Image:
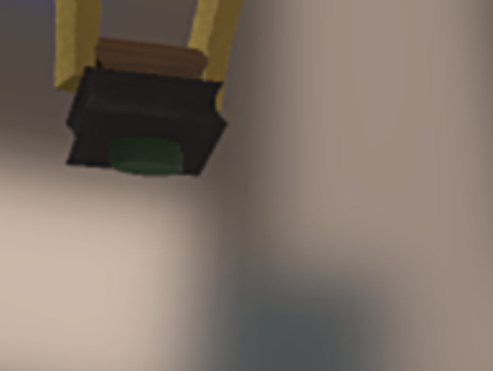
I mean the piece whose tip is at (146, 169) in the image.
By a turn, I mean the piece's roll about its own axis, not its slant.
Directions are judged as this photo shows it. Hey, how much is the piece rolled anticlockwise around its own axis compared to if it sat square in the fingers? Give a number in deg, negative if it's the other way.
15.7
